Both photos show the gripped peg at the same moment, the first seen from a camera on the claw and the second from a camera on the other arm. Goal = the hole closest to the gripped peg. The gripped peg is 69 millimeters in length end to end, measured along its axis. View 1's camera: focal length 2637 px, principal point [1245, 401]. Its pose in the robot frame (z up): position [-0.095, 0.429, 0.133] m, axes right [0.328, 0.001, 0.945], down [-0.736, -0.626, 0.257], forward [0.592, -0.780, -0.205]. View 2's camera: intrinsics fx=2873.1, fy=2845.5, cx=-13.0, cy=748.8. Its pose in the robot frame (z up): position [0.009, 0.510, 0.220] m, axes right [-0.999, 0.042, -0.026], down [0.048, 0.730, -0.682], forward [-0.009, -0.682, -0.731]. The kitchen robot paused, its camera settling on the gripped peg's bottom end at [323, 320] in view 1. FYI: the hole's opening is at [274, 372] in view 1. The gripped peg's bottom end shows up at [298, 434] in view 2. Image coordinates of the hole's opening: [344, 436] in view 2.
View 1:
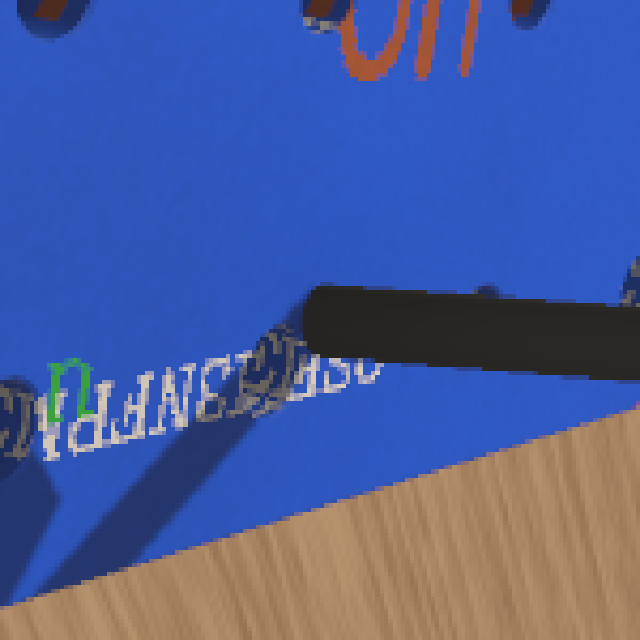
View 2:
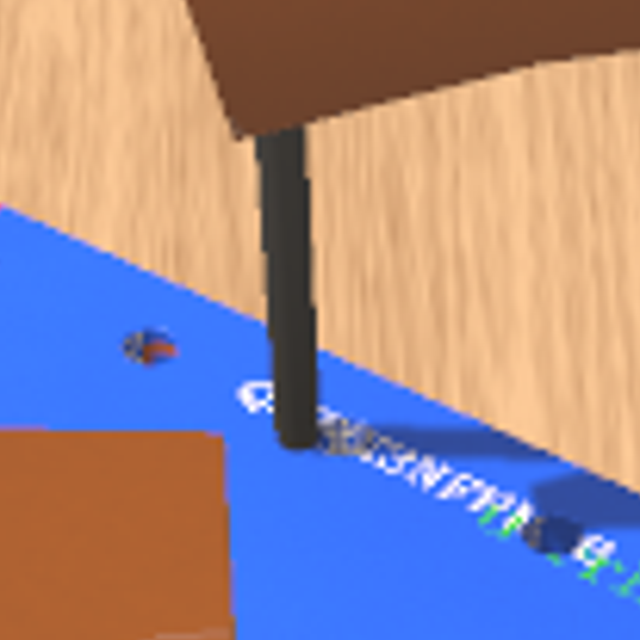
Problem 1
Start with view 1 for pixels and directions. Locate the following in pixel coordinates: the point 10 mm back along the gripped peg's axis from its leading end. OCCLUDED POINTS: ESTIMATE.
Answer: [484, 332]

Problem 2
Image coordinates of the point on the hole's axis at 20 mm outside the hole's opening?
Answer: [604, 469]

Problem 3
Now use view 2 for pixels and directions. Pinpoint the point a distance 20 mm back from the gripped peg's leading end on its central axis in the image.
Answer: [289, 279]

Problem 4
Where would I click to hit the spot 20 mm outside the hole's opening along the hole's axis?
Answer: [359, 254]

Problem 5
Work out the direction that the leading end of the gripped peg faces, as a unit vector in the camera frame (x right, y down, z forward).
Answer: [0.13, 0.55, 0.83]

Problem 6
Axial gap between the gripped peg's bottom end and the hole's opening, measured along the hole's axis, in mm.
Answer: 1 mm

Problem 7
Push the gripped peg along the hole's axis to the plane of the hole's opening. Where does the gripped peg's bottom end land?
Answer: [298, 438]

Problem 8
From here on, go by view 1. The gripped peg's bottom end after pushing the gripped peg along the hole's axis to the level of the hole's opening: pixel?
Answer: [314, 318]

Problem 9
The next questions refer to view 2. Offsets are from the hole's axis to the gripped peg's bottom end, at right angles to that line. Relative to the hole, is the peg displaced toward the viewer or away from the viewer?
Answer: Toward the viewer

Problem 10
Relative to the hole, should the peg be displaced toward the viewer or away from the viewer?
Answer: Away from the viewer

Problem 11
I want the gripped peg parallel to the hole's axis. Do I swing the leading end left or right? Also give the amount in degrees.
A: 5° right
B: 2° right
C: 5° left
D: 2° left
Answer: C

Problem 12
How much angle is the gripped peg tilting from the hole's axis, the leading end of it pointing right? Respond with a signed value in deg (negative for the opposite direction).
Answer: 5

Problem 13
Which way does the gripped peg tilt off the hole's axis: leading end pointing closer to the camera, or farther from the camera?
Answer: farther

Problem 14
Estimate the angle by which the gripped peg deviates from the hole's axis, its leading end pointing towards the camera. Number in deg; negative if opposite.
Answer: -10
